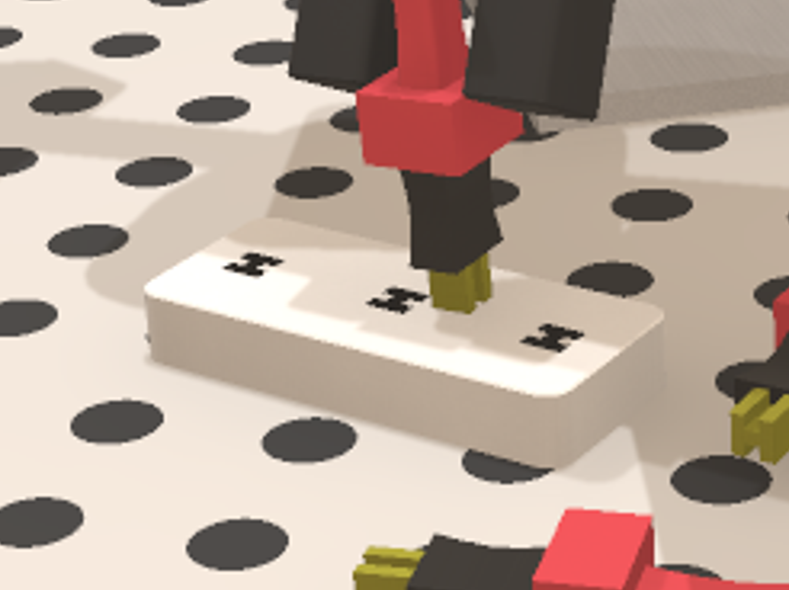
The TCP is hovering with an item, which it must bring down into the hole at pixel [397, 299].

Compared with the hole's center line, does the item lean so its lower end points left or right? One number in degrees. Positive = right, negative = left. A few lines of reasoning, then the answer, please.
Lower end at (462, 302)
30 mm back along its center line: (435, 77)
If it were straight, that would be at (449, 78)
The difference has a component of 13.1 px left
At about 8.24 px/mm, that's 13.1 / 8.24 = 1.6 mm
Its top leans asin(1.6 / 30) = 3° that way, so its lower end points right
=> 3
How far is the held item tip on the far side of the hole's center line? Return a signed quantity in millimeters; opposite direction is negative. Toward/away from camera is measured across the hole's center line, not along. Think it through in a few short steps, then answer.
Lower end at (462, 302), hole at (397, 299)
Gap along the axis ≈ 0.7 mm
Pushed straight in, it lands at (463, 307)
Its miss has a component of 12.0 px towards the camera
Scale that way ≈ 3.43 px/mm
Offset = 12.0 / 3.43 = 3.5 mm
=> -3.5
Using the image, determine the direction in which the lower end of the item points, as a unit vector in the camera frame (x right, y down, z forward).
[0.12, 0.94, 0.32]
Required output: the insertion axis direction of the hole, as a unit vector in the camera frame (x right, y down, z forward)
[0.07, 0.94, 0.34]
